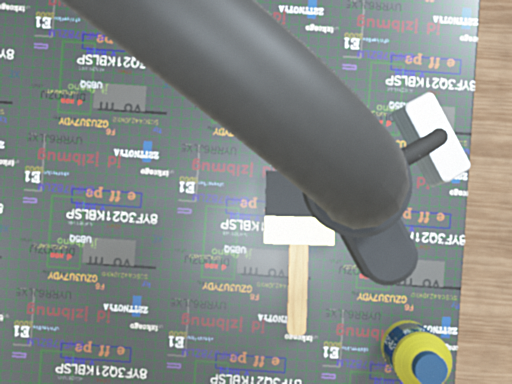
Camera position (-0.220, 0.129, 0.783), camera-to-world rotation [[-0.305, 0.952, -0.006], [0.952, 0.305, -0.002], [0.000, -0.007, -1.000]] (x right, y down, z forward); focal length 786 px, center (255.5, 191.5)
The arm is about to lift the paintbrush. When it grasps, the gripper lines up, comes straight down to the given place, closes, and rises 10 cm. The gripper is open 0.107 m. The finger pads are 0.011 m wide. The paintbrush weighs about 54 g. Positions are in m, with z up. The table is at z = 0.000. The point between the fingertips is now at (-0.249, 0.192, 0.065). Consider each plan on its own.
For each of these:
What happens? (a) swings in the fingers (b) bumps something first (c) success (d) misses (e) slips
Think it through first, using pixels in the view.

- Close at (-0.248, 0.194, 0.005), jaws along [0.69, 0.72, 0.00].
Open fingertips: (301, 142) and (353, 237)
Their height above the table: 0.005 m
Way in: clear.
The fingers overlap it by 0.007 m from their tips.
They meet a corner or a slope.
That's too steep for friction to hold.
Answer: e

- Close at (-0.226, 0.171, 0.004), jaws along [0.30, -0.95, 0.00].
Open fingertips: (244, 204) and (352, 204)
Their height above the table: 0.004 m
Way in: clear.
The fingers overlap it by 0.008 m from their tips.
Width at the pads: 0.067 m
Once gripped, the pads press on it head-on.
Weight: about 54 g
Center of mass: (299, 233), 0.028 m horizontally from the middle of where it's gripped
The pads can hold that.
Answer: c

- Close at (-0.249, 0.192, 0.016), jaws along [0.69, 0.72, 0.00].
Open fingertips: (300, 140) and (353, 236)
Their height above the table: 0.016 m
Way in: clear.
Between the pads: nothing. They close 0.004 m short of it.
Answer: d

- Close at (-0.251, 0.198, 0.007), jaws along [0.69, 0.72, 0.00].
Open fingertips: (307, 140) and (358, 236)
Their height above the table: 0.007 m
Way in: clear.
The fingers overlap it by 0.005 m from their tips.
They meet a corner or a slope.
That's too steep for friction to hold.
Answer: e

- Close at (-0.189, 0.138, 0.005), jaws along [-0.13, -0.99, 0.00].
Open fingertips: (206, 206) and (304, 253)
Their height above the table: 0.005 m
Way in: a finger hits the paintbrush at (304, 258).
Answer: b

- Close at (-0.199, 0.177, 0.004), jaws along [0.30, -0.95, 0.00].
Open fingertips: (241, 232) and (349, 232)
Their height above the table: 0.004 m
Way in: clear.
The fingers overlap it by 0.009 m from their tips.
Width at the pads: 0.067 m
Once gripped, the pads press on it head-on.
Weight: about 54 g
Center of mass: (299, 233), 0.000 m horizontally from the middle of where it's gripped
The pads can hold that.
Answer: c

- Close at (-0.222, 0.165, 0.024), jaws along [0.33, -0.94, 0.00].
Open fingertips: (237, 208) and (348, 205)
Their height above the table: 0.024 m
Way in: clear.
Between the pads: nothing. They close 0.012 m short of it.
Answer: d
